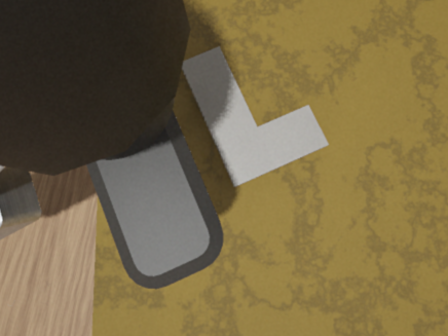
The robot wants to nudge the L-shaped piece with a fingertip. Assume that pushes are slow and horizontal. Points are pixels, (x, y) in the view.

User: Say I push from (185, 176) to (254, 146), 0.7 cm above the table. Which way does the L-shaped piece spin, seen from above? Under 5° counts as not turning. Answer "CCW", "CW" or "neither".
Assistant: CCW
